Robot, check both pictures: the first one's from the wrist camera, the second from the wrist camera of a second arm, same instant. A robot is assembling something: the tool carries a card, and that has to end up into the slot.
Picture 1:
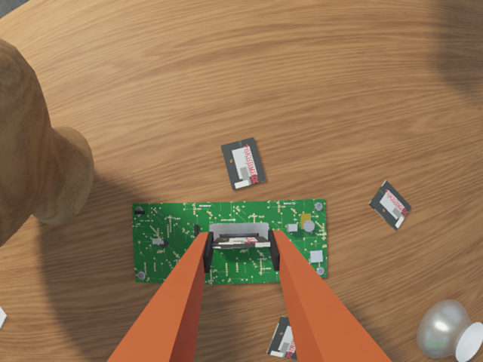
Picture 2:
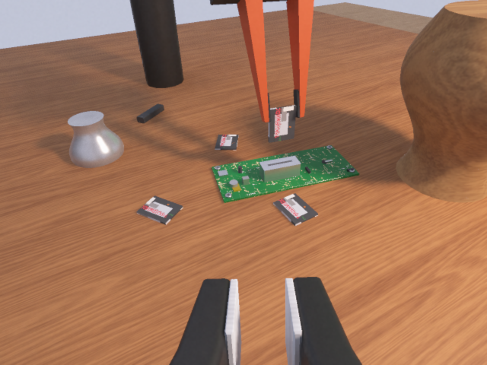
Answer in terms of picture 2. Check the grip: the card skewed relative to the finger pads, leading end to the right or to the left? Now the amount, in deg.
1° right

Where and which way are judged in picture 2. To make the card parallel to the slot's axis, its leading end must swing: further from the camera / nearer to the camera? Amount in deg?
0°

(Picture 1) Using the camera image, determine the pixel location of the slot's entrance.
(239, 235)

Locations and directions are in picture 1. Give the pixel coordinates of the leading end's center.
(240, 239)

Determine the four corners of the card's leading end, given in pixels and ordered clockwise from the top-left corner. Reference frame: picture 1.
(217, 237), (262, 236), (262, 240), (217, 241)

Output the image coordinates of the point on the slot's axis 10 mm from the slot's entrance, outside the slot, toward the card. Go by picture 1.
(239, 236)

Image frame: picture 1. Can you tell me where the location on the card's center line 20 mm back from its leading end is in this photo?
(240, 242)

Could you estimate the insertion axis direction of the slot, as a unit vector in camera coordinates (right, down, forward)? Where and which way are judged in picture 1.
[-0.05, 0.13, 0.99]

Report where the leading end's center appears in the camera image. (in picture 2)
(281, 140)

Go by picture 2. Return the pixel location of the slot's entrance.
(280, 163)

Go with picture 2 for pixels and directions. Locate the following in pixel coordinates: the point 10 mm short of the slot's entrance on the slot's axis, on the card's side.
(280, 154)

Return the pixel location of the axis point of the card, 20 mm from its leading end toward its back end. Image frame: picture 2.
(282, 120)

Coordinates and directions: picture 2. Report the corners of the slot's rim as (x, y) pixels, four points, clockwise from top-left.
(267, 164), (291, 160), (292, 161), (268, 166)

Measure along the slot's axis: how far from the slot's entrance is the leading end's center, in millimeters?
24.8 mm

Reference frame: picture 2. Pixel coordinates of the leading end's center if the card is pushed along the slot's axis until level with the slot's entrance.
(280, 163)

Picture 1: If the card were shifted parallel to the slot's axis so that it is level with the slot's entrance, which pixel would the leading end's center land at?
(239, 235)
